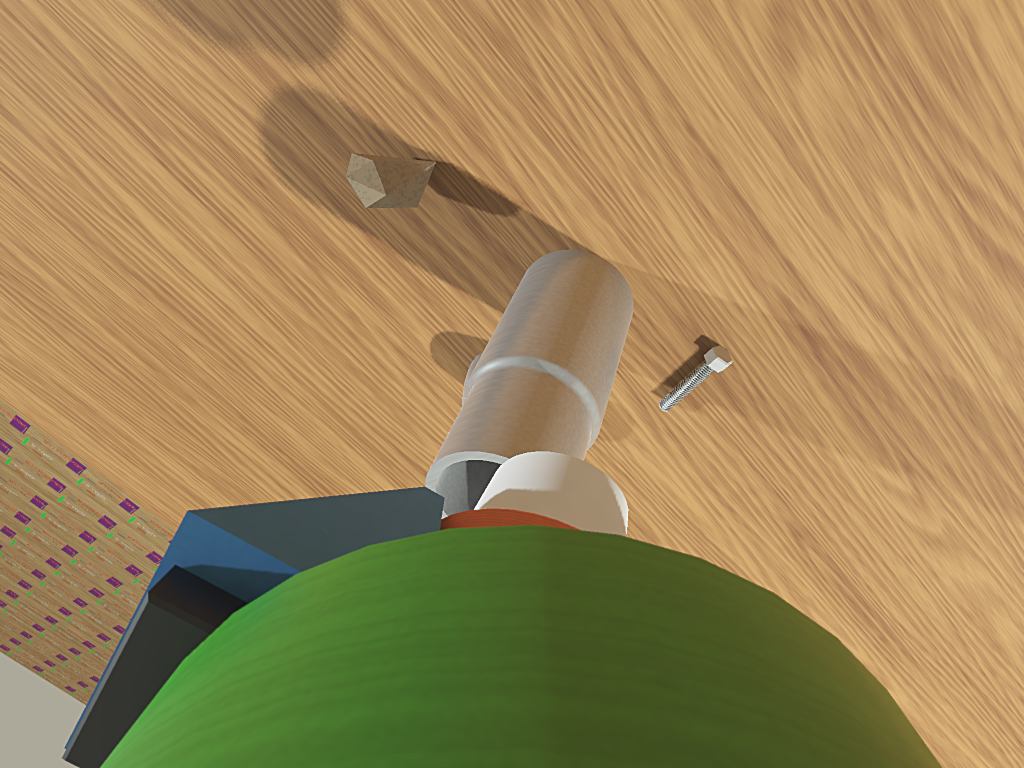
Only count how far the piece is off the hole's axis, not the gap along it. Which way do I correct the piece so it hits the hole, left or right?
left
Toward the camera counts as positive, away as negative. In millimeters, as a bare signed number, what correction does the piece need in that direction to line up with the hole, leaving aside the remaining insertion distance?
-32.4
